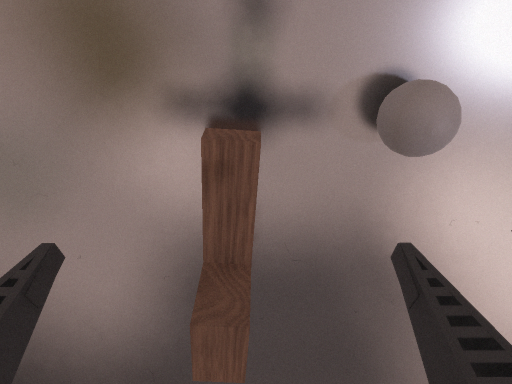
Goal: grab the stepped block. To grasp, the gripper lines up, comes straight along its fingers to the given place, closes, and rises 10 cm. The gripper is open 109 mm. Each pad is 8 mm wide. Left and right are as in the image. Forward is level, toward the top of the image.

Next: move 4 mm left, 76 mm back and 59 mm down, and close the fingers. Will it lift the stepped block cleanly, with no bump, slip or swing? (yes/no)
yes

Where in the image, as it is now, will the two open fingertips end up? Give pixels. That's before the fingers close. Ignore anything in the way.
[144, 283] and [322, 283]

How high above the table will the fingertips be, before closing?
29 mm

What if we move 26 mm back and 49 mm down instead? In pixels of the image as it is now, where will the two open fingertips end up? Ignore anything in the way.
[128, 226] and [345, 226]
